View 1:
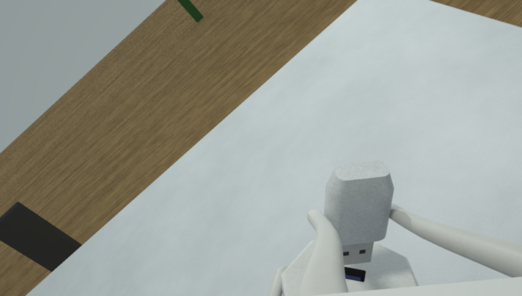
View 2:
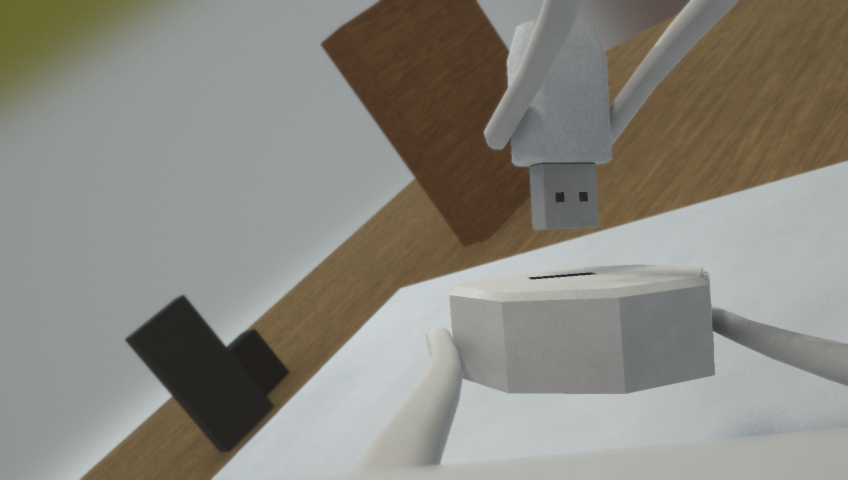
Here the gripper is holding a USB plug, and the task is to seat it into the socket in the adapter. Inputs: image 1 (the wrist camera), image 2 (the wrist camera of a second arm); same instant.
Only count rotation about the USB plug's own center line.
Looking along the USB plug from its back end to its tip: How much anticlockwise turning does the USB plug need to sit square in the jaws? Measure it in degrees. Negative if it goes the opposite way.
-2

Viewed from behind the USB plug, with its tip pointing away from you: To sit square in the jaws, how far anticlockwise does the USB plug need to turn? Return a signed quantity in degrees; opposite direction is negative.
-2
